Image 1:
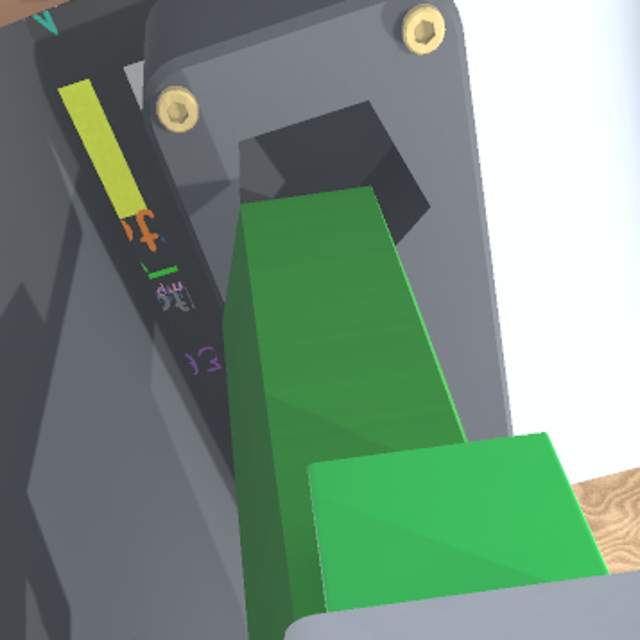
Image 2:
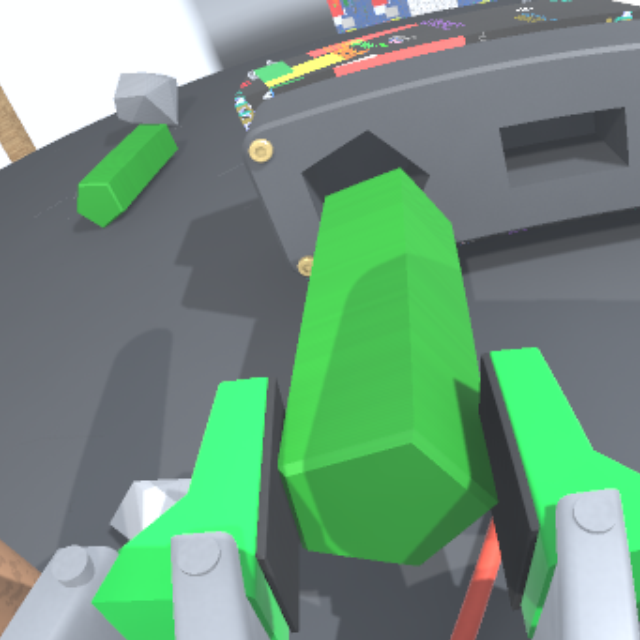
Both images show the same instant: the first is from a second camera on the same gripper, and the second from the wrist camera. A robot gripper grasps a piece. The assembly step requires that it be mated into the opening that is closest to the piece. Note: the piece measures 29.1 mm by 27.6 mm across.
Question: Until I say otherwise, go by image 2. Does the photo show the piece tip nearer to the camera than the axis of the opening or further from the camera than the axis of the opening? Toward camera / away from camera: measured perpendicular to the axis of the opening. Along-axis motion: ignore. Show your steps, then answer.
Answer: Image 2: leading end at (384, 225), opening at (365, 191)
Image 1: leading end at (314, 275), opening at (326, 206)
Let g be the gap along the axis, d the offset away from image 2's camera, and s the offset to the right in image 2
s ≈ 3.5 mm
In image 2 it looks 8.2 mm out along the axis: 0.41 g + 0.91 d - 0.02 s = 8.2
In image 1 it looks 8.6 mm out along the axis: 0.48 g - 0.09 d + 0.87 s = 8.6
Solving: g = 12.2 mm, d = 3.6 mm
Answer: Further
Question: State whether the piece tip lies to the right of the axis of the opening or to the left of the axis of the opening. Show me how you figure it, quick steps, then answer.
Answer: Leading end at (384, 225), opening at (365, 191)
Gap along the axis ≈ 12.3 mm
Pushed straight in, it lands at (381, 202)
Its miss has a component of 14.2 px to the right
Scale that way ≈ 4.1 px/mm
Offset = 14.2 / 4.1 = 3.5 mm
Answer: Right
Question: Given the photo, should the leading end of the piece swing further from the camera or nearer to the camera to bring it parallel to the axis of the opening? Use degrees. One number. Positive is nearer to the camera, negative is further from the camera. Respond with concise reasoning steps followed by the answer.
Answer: Leading end at (384, 225)
50 mm back along its center line: (384, 361)
If it were straight, that would be at (404, 364)
The difference has a component of 4.4 px nearer to the camera
At about 4.59 px/mm, that's 4.4 / 4.59 = 1.0 mm
Its back end leans asin(1.0 / 50) = 1° that way, so its leading end points further from the camera
Answer: 1
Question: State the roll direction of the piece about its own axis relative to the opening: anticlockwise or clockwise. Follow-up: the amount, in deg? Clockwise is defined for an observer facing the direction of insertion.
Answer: Clockwise, 10°
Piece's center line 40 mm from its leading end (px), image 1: (353, 446)
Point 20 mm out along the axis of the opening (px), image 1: (342, 280)
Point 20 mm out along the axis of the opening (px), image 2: (369, 228)
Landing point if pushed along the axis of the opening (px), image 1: (306, 231)
